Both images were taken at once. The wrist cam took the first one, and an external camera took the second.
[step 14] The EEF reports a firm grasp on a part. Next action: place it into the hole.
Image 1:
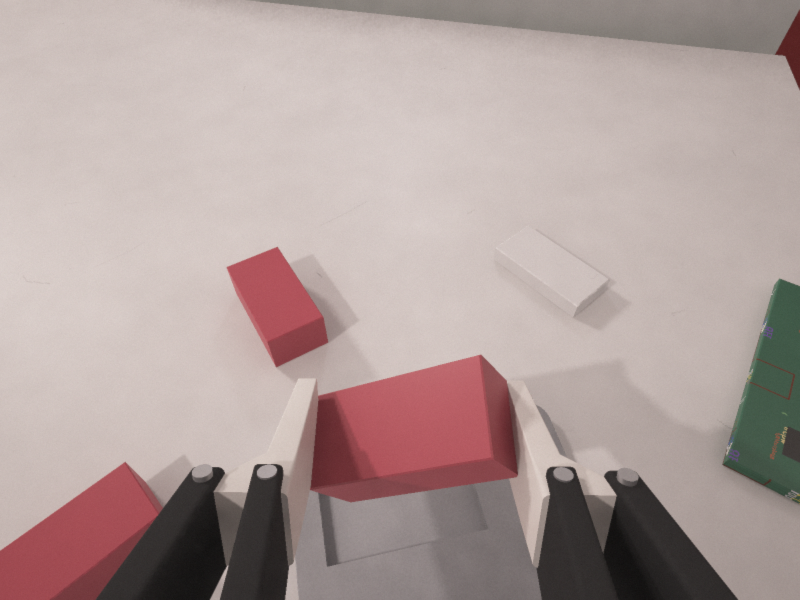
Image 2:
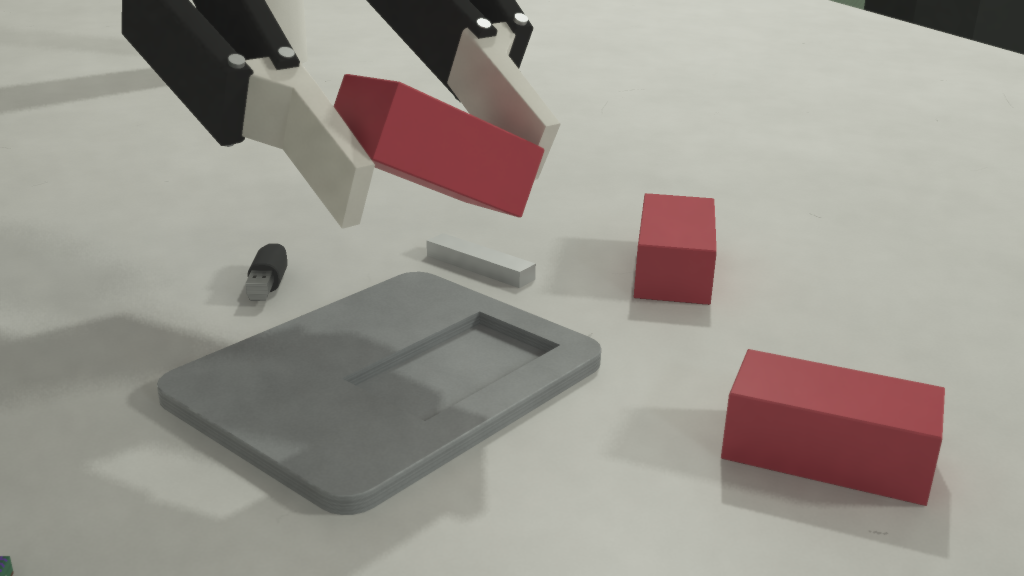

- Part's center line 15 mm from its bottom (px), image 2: (439, 135)
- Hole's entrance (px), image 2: (454, 361)
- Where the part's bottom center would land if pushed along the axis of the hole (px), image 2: (425, 365)

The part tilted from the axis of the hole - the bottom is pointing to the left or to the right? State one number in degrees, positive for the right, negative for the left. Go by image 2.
-19
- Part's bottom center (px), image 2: (423, 183)

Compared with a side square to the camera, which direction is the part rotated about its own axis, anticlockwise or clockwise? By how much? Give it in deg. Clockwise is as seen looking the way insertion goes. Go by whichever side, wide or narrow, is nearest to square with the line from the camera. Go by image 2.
35° anticlockwise
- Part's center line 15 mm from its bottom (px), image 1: (405, 430)

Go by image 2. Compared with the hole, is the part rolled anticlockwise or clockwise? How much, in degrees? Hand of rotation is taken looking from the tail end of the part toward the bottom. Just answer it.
13° clockwise

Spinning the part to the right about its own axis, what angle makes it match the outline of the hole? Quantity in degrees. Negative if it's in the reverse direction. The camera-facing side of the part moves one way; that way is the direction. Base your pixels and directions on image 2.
13
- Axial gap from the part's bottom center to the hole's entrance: 62.2 mm
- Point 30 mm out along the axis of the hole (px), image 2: (454, 277)
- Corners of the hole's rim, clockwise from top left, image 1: (315, 474), (462, 443), (488, 529), (326, 566)
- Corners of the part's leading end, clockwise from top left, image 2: (321, 147), (373, 160), (519, 217), (464, 202)

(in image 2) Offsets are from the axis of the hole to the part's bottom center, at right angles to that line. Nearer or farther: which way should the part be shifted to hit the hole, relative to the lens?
Farther
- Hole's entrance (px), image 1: (399, 500)

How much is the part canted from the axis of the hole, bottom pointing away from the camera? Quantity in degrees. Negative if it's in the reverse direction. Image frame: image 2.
-23

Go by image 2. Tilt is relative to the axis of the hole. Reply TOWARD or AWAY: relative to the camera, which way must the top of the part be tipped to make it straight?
TOWARD
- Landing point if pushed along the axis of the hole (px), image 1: (422, 508)
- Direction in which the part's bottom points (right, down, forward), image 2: [-0.32, 0.95, 0.02]
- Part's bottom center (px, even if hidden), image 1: (427, 443)
